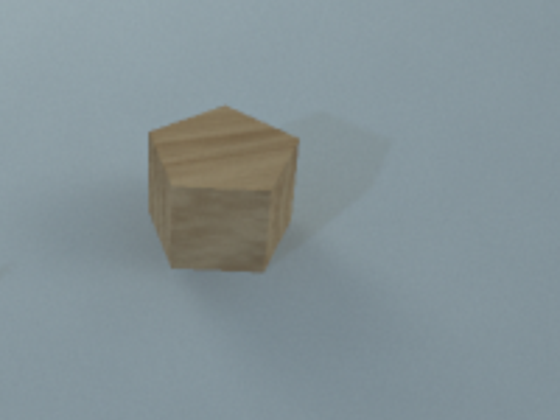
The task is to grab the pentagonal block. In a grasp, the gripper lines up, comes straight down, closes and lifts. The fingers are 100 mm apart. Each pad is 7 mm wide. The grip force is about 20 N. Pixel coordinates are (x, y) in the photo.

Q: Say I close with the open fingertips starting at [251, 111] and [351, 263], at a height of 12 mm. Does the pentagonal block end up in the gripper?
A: No.
